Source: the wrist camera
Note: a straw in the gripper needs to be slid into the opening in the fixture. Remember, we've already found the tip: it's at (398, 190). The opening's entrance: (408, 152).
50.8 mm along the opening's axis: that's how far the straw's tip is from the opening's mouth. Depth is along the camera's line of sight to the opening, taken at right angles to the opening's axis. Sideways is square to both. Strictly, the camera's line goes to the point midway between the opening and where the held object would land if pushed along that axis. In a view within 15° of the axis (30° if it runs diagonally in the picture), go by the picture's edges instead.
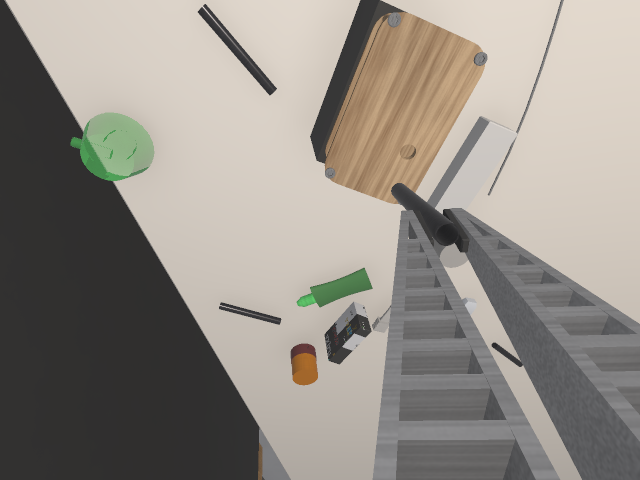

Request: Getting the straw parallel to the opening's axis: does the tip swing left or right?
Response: right
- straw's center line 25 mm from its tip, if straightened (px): (407, 213)
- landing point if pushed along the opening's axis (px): (386, 157)
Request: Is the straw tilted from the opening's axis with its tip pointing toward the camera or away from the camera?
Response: away
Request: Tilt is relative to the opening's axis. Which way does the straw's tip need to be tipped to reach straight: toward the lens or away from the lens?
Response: Toward the lens, by 10.0°.
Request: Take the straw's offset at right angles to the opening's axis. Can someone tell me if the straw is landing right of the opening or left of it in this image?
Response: It's landing left of it.
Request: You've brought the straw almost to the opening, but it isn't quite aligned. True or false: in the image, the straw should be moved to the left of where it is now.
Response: False
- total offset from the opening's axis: 13.4 mm
